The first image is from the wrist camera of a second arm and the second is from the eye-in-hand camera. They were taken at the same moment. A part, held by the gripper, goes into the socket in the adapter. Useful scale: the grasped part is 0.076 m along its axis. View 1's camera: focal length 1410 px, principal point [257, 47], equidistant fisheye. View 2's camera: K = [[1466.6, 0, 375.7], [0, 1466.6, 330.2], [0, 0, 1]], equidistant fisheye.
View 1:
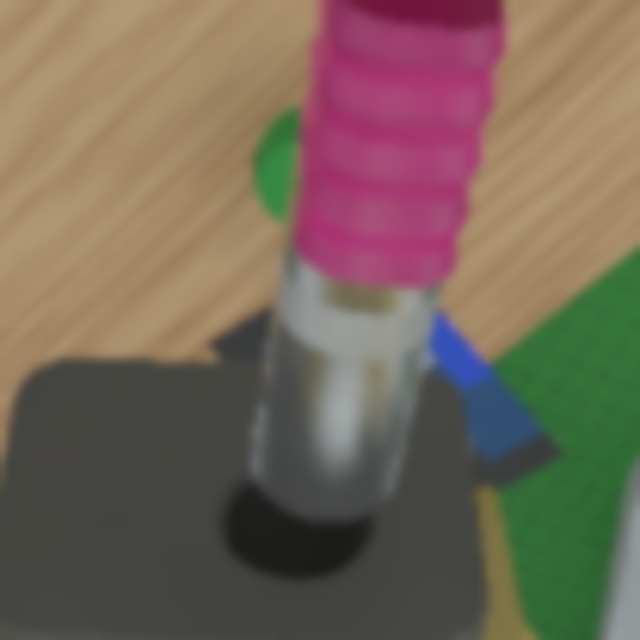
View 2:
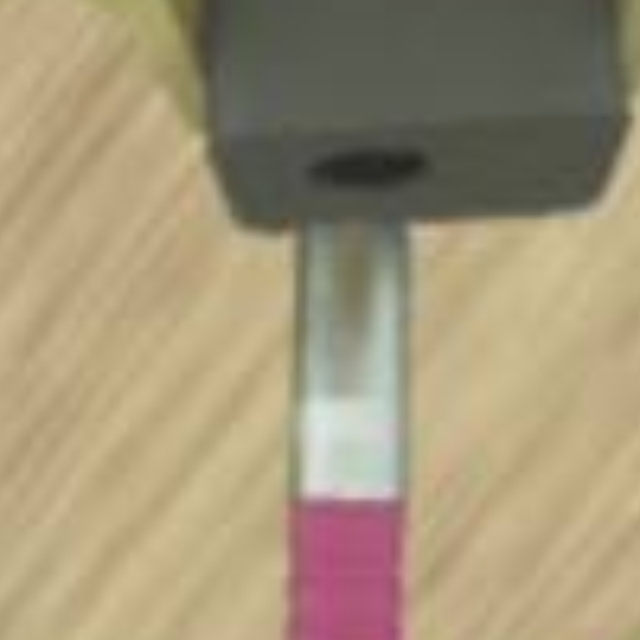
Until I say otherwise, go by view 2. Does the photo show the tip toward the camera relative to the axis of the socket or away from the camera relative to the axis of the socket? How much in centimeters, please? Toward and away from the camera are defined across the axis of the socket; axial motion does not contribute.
0.0 cm
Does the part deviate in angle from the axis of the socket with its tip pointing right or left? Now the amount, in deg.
right, 5°
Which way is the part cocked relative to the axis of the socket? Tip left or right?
right
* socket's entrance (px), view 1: [296, 519]
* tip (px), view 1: [323, 470]
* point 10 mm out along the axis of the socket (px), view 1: [302, 395]
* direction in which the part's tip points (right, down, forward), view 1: [-0.10, 0.86, 0.49]
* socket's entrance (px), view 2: [369, 172]
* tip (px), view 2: [353, 234]
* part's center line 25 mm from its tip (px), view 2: [345, 607]
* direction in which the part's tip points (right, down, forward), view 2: [0.02, -0.98, 0.21]
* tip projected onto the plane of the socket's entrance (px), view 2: [349, 173]
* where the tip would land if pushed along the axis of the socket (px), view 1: [320, 521]
